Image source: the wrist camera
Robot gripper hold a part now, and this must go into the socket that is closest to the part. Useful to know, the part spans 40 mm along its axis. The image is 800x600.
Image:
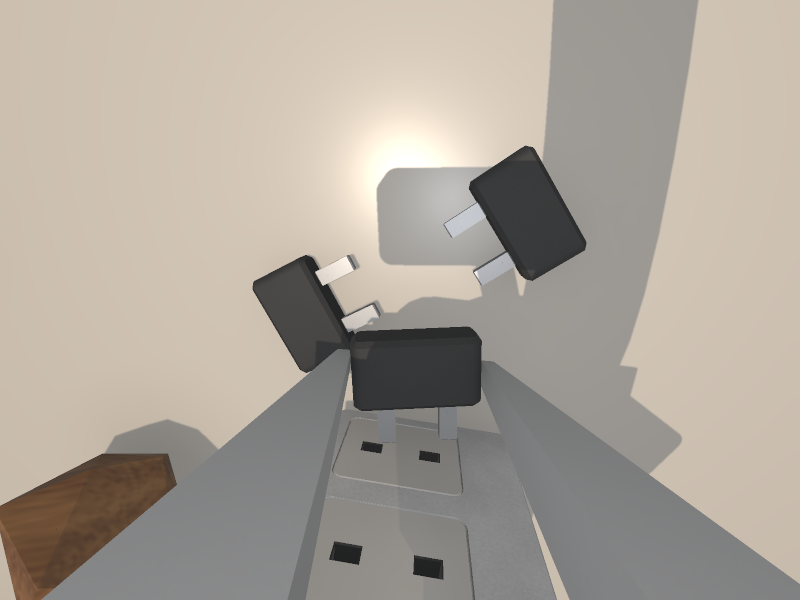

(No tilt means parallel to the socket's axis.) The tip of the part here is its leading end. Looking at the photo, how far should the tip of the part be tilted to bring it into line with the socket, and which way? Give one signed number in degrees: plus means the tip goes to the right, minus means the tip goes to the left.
-9.2°
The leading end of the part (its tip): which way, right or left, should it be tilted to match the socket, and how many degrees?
Left, 9.2°
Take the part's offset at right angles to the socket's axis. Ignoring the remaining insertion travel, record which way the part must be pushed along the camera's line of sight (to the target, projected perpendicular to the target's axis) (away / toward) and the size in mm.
Away, 2.3 mm
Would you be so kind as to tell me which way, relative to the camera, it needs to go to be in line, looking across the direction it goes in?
Away from the camera
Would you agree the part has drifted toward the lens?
Yes
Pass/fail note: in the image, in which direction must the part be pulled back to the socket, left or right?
Left
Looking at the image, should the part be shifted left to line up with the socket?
Yes
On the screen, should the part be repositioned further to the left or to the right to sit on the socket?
It should be repositioned further to the left.
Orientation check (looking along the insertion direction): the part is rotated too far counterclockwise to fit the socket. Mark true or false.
True
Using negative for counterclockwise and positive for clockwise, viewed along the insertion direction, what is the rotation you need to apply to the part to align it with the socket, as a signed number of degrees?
+6.6°
